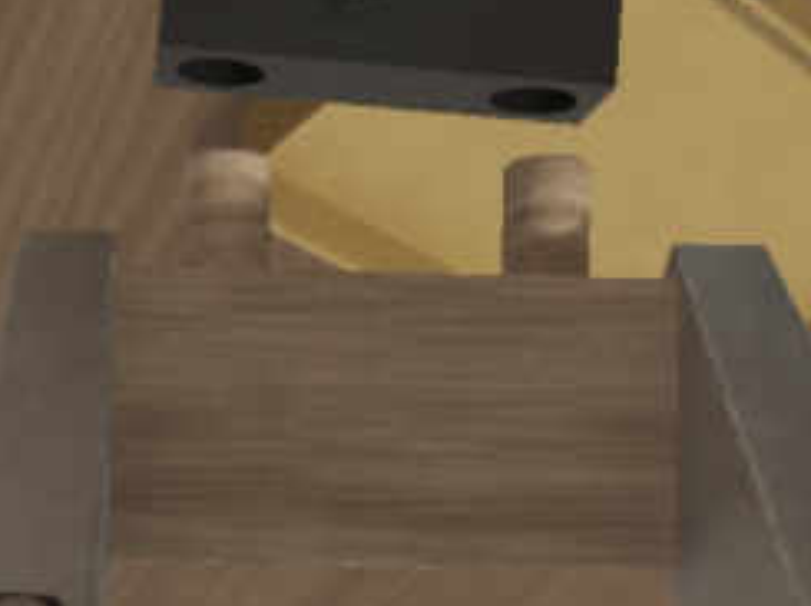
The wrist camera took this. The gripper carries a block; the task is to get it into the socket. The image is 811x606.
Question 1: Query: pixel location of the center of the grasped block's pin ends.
(387, 160)
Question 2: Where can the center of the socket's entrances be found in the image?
(377, 87)
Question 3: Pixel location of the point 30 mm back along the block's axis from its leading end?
(381, 477)
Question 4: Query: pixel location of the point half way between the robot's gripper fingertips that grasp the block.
(381, 332)
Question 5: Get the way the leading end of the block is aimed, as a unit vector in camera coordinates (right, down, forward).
[0.02, -1.00, 0.04]
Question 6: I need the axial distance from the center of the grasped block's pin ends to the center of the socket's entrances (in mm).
7.4 mm
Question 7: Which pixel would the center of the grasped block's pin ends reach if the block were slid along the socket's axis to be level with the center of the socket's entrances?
(392, 83)
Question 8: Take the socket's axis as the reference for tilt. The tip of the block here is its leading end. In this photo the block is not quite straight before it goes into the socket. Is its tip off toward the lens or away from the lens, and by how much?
Toward the lens, 2.2°
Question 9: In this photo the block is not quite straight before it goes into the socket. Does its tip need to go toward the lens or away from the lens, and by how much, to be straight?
Away from the lens, 2.2°
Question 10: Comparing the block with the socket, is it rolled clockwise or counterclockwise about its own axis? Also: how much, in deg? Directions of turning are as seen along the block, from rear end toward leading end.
counterclockwise, 2.1°
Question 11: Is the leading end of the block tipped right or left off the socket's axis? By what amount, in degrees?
left, 3.1°
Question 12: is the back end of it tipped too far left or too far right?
right
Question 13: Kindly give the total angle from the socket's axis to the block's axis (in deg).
3.8°
